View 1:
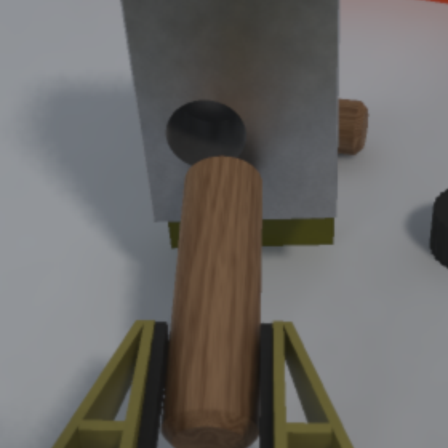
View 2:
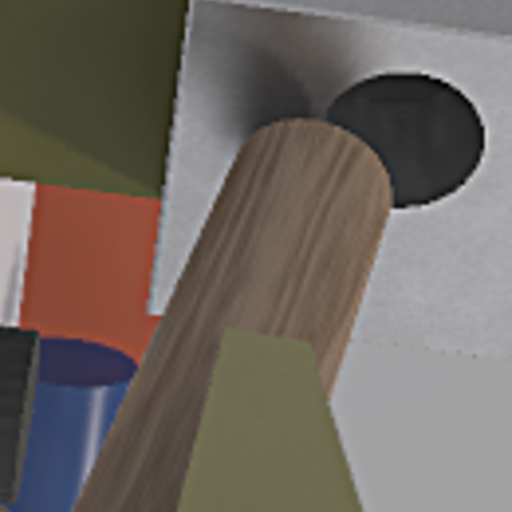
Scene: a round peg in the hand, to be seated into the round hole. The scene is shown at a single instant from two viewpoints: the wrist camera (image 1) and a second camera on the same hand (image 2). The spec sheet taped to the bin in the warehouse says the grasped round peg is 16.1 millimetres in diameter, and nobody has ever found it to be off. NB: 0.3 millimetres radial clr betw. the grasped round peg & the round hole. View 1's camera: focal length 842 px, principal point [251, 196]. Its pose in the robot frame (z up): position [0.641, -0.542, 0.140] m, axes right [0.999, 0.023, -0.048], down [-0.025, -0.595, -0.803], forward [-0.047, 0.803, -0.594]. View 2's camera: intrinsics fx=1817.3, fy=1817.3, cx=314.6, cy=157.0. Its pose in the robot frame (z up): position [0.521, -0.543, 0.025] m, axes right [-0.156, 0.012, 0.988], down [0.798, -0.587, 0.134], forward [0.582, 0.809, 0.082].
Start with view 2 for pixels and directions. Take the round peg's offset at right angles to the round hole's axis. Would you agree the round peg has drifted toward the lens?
No
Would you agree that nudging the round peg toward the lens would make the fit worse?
No
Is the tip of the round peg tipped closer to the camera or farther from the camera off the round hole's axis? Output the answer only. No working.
Farther
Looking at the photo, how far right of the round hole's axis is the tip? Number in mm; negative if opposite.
-8.5
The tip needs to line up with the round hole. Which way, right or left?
Right
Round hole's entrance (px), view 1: [206, 135]
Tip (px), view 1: [223, 176]
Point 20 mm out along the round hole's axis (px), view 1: [199, 192]
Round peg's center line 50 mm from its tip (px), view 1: [212, 394]
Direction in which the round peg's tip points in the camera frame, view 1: [0.02, -0.75, 0.66]
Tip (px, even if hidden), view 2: [315, 177]
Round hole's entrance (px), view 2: [401, 142]
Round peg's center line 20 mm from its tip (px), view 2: [267, 300]
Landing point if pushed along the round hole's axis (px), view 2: [315, 157]
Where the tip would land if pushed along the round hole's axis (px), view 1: [224, 167]
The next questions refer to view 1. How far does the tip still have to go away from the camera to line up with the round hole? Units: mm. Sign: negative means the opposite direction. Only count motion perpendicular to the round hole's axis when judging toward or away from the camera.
-7.4
